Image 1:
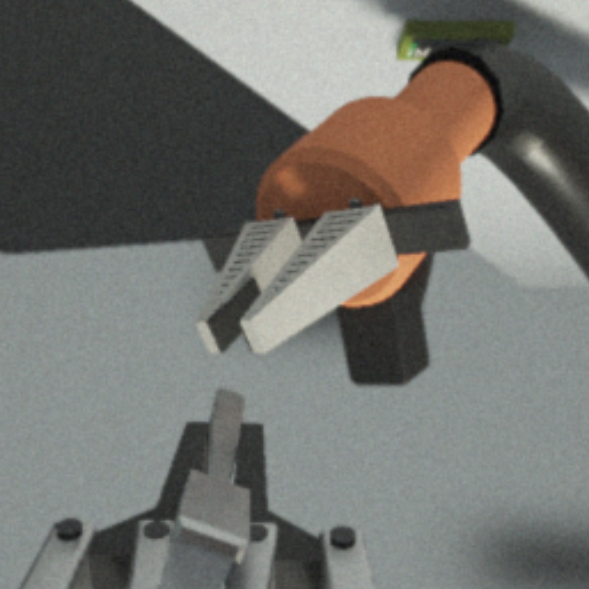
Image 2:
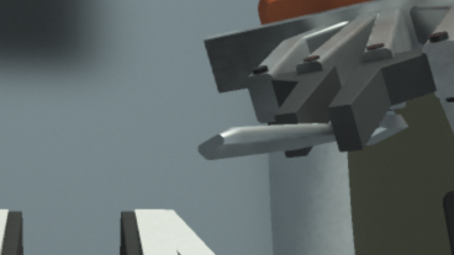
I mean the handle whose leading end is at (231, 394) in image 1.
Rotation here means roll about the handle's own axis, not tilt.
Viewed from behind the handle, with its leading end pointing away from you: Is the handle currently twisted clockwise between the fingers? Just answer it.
yes
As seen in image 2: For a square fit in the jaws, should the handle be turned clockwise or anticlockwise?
clockwise
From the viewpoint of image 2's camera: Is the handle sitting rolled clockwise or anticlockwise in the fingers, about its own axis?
anticlockwise
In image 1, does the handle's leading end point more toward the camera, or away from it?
away
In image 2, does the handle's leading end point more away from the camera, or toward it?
toward
